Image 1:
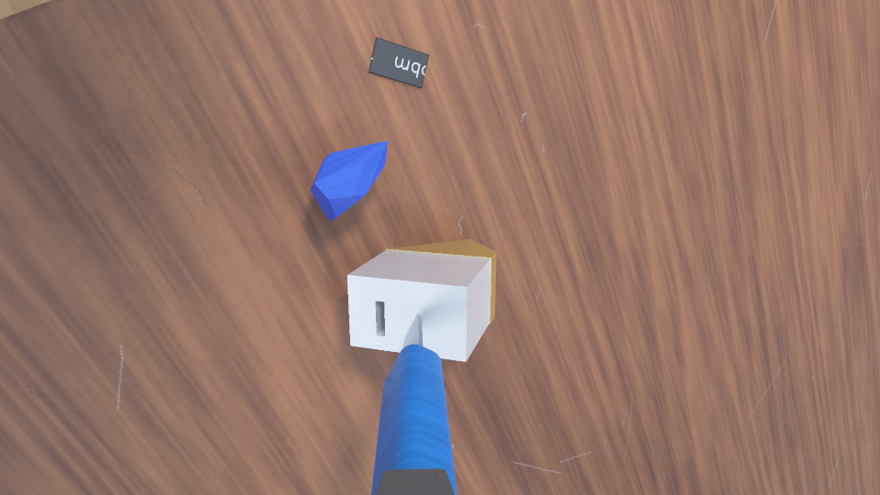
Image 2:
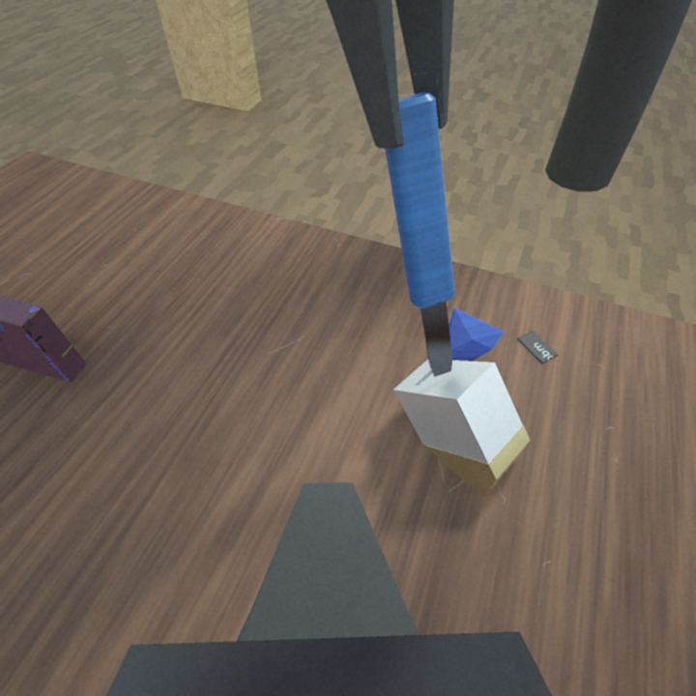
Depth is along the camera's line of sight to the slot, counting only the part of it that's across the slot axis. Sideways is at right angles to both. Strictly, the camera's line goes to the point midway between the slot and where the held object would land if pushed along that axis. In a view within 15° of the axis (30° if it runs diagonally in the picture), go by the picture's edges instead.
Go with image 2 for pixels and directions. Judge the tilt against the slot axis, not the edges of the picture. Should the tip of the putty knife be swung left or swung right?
It should be swung right.
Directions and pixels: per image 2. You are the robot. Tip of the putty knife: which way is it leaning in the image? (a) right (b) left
b
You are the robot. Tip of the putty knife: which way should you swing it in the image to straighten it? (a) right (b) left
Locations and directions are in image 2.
a
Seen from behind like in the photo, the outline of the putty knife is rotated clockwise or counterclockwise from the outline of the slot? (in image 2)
clockwise
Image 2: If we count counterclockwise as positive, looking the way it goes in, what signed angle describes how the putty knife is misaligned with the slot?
-27°
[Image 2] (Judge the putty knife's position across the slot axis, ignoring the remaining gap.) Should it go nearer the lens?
No
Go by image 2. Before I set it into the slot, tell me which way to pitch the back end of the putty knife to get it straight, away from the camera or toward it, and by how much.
Away from the camera by 15°
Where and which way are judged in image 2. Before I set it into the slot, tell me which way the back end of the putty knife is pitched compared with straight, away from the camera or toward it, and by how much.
Toward the camera by 15°
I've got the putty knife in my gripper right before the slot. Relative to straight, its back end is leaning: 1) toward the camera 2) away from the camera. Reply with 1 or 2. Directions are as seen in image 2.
1
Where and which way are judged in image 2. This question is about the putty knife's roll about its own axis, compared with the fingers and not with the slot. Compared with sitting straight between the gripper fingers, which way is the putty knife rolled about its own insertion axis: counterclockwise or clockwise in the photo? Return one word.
clockwise
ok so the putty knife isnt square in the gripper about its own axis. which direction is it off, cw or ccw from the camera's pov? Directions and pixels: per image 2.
cw
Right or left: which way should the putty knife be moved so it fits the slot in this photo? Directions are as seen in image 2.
left
